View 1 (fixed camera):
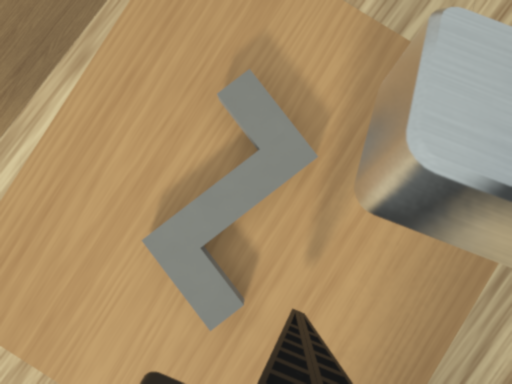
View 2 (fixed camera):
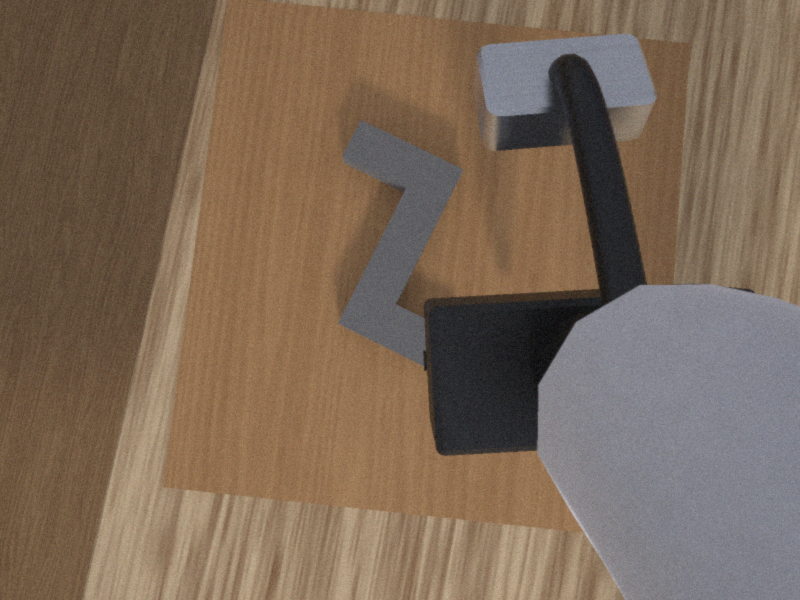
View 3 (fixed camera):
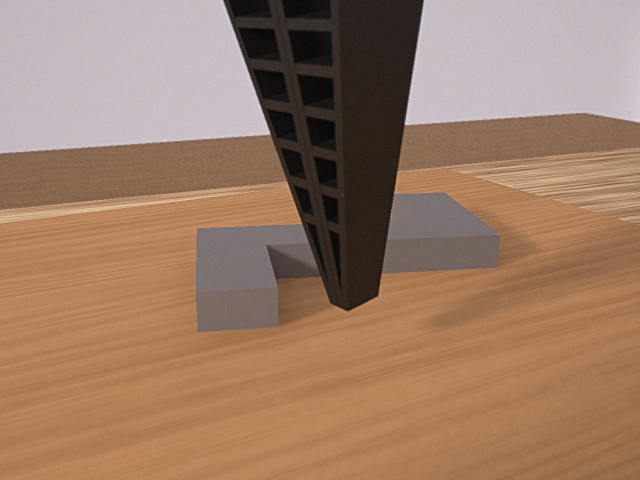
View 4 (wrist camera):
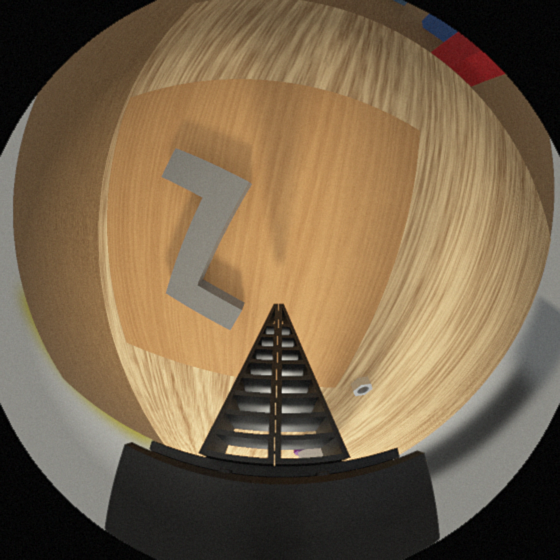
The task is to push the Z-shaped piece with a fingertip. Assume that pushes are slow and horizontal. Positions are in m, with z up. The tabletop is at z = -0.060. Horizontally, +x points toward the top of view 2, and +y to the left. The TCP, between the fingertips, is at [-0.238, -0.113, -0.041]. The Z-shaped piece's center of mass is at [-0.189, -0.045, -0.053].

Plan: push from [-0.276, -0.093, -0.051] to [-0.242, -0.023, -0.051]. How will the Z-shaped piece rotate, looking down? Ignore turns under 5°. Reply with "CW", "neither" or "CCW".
CW
